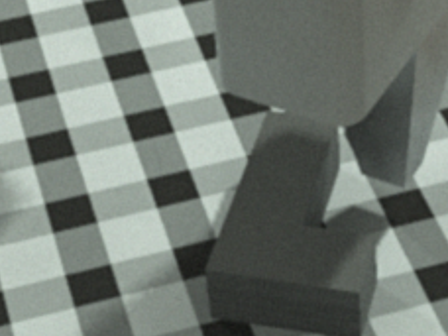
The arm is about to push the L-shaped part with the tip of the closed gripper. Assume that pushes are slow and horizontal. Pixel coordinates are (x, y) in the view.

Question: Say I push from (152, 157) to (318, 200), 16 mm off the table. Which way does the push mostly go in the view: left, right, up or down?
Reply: right

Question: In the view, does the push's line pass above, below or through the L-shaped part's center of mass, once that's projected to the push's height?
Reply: Above it

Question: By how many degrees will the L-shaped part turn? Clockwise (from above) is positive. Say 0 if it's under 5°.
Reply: 36
